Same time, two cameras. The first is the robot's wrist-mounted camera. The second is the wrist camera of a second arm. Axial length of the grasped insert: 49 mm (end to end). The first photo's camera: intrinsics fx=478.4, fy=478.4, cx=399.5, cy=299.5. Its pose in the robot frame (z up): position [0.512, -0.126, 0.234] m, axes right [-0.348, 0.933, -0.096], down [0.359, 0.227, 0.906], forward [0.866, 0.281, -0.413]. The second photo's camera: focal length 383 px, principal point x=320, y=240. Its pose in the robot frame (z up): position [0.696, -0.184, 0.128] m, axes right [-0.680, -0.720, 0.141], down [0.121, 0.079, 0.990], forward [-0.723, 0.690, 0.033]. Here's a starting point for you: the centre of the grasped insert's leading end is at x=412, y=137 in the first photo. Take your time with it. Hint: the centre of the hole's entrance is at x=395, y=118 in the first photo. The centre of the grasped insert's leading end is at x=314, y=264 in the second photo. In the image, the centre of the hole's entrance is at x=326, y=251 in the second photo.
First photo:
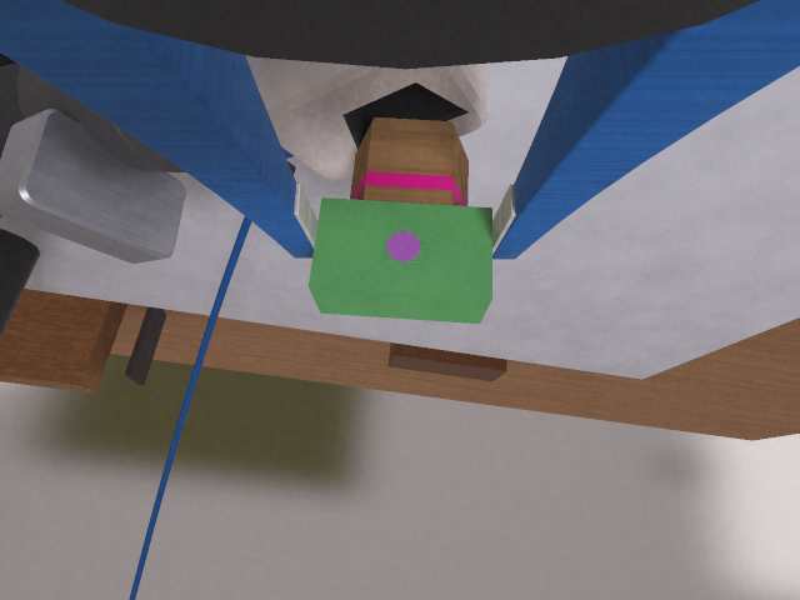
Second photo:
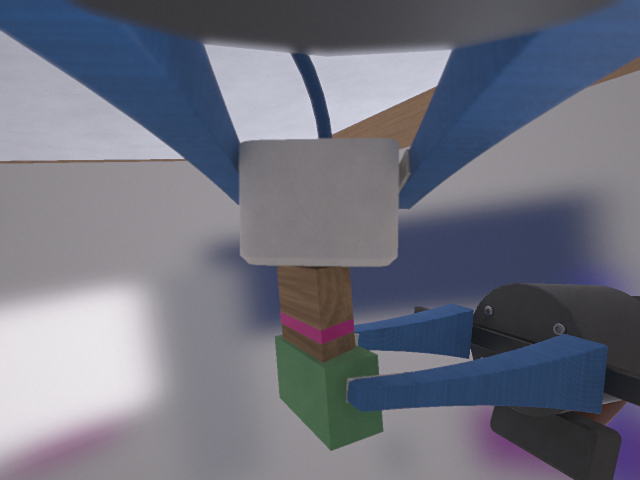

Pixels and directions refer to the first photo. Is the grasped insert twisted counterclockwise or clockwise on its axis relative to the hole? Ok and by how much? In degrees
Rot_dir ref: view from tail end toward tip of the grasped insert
32° clockwise

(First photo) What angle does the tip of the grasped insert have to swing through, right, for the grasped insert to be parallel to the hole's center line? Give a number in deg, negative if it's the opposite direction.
-4

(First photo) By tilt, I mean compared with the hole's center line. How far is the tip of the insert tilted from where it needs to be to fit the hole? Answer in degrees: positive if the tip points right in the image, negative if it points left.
+4°

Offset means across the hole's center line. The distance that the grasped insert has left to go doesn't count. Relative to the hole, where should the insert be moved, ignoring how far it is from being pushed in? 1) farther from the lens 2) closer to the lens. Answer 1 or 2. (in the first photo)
2

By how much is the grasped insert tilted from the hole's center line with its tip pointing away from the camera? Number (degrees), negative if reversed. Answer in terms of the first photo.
+3

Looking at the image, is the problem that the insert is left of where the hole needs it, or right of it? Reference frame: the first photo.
It's right of it.

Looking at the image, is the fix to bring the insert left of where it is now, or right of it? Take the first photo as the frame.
The fix is to bring it left.
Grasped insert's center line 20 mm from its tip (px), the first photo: x=408, y=199
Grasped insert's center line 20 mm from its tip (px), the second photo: x=318, y=324
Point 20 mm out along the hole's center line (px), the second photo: x=326, y=313
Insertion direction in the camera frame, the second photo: [0.00, -1.00, -0.06]
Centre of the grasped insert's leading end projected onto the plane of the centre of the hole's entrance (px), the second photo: x=314, y=250
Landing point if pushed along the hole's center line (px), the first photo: x=412, y=123

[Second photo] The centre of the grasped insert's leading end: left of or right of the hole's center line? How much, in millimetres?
4.0 mm left

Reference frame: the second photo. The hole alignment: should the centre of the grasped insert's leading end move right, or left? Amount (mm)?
4.0 mm right
